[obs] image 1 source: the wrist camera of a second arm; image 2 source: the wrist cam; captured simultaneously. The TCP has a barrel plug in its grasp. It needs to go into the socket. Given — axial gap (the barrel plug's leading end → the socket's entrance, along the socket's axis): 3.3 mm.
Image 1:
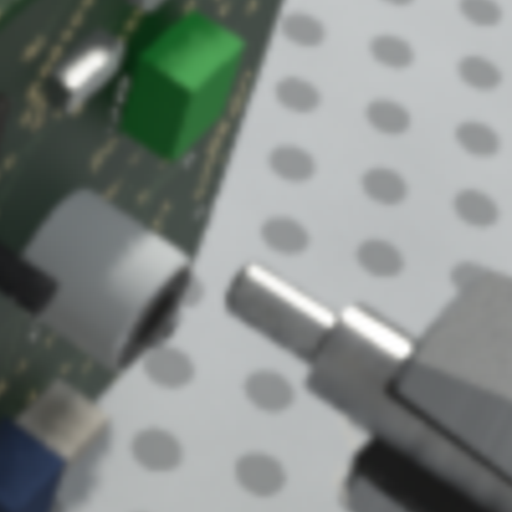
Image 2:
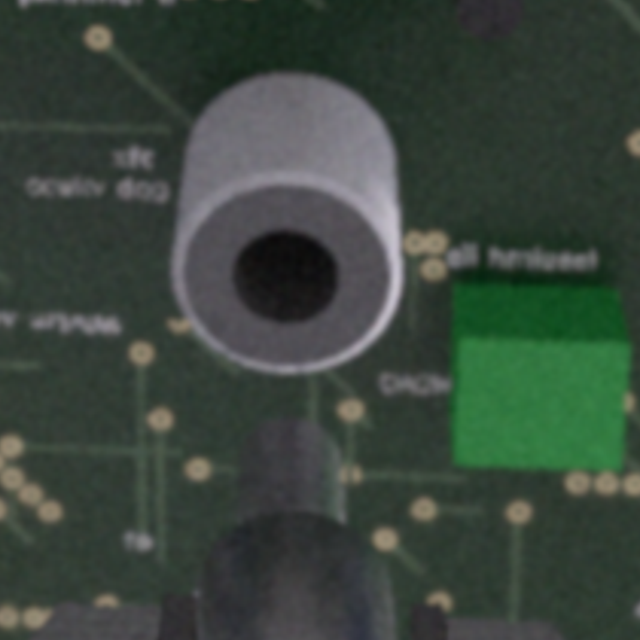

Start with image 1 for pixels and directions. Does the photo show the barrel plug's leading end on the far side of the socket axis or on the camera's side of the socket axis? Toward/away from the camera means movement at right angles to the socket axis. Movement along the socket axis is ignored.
far side

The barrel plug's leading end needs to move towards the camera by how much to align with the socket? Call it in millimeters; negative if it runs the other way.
5.3

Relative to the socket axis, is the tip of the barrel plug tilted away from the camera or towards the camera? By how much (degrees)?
1 degree away

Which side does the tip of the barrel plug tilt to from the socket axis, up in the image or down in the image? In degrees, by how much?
2 degrees down

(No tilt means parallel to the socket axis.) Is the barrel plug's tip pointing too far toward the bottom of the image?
Yes
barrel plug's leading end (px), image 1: (235, 282)
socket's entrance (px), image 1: (154, 317)
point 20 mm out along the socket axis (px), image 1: (330, 443)
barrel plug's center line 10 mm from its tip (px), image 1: (324, 340)
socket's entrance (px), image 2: (286, 276)
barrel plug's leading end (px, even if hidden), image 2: (289, 450)
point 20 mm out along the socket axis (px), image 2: (276, 512)
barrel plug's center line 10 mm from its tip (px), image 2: (292, 577)
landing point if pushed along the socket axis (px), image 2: (290, 414)
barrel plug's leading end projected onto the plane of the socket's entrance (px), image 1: (207, 263)
